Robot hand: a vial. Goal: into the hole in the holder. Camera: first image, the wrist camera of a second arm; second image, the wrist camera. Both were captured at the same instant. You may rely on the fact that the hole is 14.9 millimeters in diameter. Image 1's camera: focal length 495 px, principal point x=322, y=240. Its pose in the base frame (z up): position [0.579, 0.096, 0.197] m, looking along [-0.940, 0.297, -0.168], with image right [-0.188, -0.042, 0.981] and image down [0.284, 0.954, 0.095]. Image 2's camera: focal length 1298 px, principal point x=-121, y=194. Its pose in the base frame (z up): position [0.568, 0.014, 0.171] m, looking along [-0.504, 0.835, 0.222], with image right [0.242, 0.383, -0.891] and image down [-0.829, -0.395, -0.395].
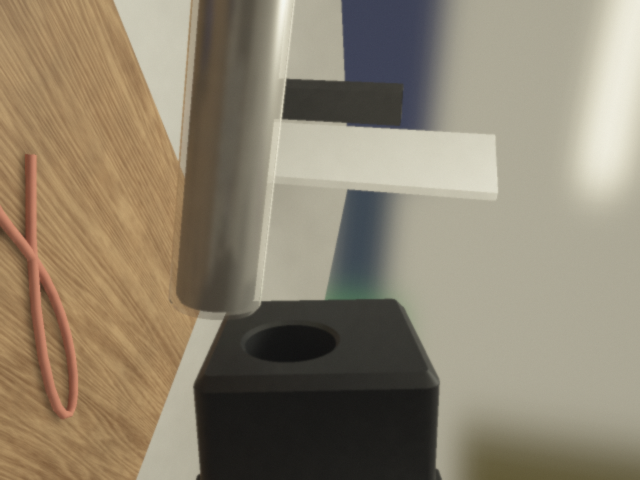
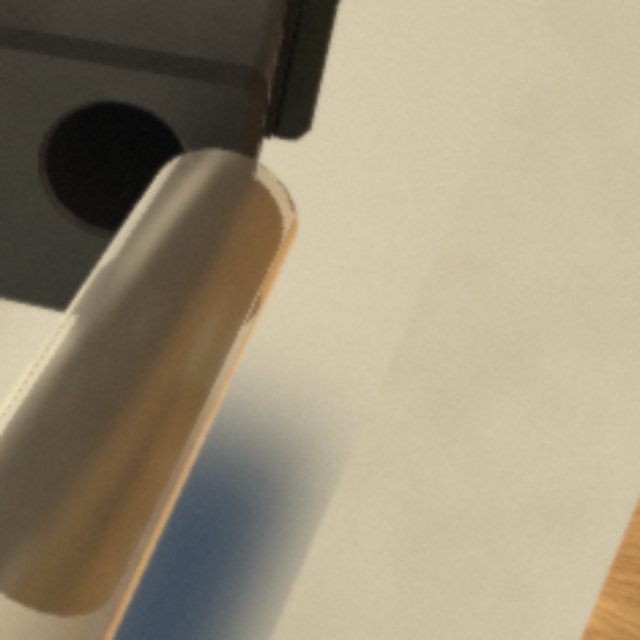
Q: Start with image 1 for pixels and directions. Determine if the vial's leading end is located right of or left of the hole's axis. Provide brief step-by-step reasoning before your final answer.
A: Leading end at x=214, y=305, hole at x=290, y=339
Gap along the axis ≈ 6.8 mm
Pushed straight in, it lands at x=217, y=345
Its miss has a component of 73.5 px left
Scale that way ≈ 6.26 px/mm
Offset = 73.5 / 6.26 = 11.7 mm
=> Left
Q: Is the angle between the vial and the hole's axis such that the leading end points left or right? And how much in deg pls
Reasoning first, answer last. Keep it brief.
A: Leading end at x=214, y=305
30 mm back along its center line: x=233, y=109
If it were straight, that would be at x=201, y=106
The difference has a component of 31.3 px right
At about 7.08 px/mm, that's 31.3 / 7.08 = 4.4 mm
Its tail end leans asin(4.4 / 30) = 8° that way, so its leading end points left
=> Left, 8 degrees
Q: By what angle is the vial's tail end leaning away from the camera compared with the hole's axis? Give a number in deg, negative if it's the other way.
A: 1
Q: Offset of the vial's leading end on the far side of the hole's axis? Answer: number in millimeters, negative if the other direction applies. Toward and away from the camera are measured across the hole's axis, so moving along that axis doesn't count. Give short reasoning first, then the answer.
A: Image 1: leading end at x=214, y=305, hole at x=290, y=339
Image 2: leading end at x=224, y=210, hole at x=114, y=171
Let g be the gap along the axis, d the offset away from image 1's camera, and s the offset to the right in image 1
s ≈ -11.7 mm
In image 1 it looks 5.7 mm out along the axis: 0.91 g + 0.41 d + 0.03 s = 5.7
In image 2 it looks -0.4 mm out along the axis: 0.49 g + 0.82 d + 0.31 s = -0.4
Solving: g = 6.7 mm, d = -0.1 mm
=> -0.1
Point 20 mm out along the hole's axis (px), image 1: x=287, y=218
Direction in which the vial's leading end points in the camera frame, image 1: [-0.13, 0.97, 0.19]
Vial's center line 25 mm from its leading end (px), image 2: x=140, y=358
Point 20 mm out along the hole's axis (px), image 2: x=72, y=272
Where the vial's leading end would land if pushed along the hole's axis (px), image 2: x=232, y=178
